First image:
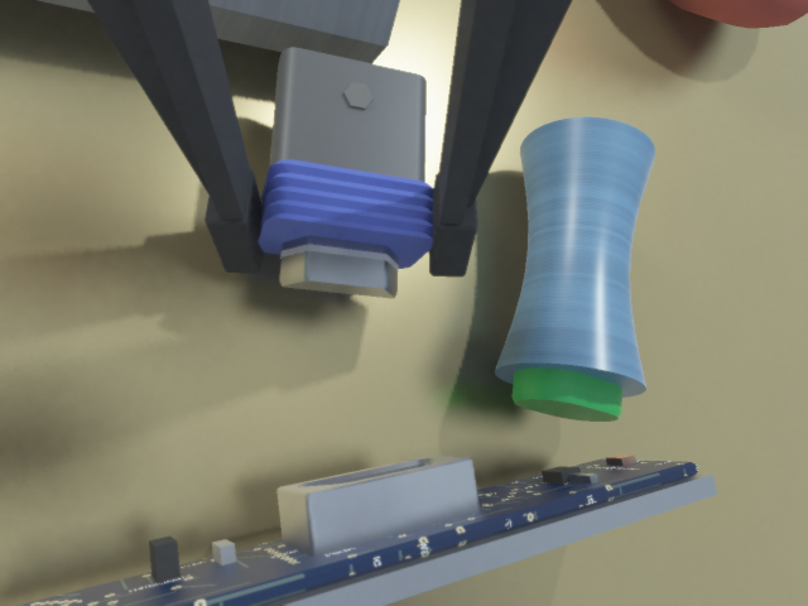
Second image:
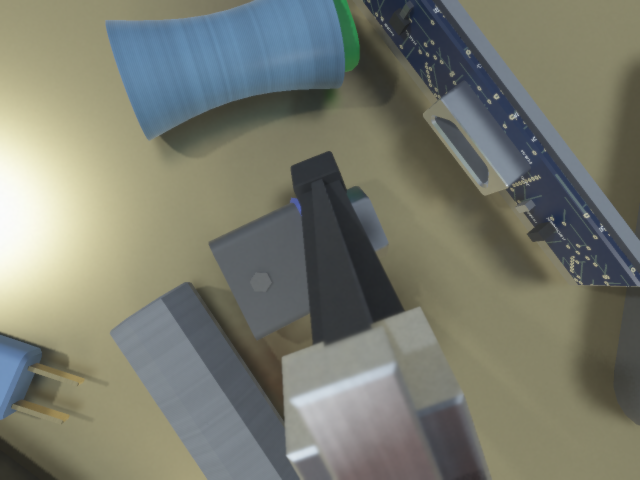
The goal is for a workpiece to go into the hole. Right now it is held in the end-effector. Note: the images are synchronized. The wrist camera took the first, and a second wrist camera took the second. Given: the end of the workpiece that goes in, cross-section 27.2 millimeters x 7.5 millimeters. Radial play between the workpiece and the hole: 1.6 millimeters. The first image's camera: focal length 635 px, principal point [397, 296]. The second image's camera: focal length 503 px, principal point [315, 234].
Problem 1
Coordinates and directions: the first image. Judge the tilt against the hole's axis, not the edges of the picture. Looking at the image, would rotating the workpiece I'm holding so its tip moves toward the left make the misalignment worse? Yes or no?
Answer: Yes

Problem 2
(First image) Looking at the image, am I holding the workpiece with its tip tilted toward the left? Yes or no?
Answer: Yes

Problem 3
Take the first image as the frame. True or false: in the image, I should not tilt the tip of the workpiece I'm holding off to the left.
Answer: True

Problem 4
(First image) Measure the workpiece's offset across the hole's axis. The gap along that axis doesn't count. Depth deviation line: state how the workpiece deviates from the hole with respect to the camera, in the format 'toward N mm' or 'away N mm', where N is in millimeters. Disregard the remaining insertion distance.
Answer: away 2.2 mm

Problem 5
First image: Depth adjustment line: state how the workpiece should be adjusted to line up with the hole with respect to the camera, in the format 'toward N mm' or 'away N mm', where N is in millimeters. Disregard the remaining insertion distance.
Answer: toward 2.2 mm

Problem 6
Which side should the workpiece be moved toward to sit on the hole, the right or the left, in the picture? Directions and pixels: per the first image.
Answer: right

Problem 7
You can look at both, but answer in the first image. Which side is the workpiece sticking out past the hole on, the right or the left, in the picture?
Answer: left

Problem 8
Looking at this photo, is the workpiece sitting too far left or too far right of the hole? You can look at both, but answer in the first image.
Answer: It's sitting too far left.

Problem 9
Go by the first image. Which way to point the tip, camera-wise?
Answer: Away from the camera.
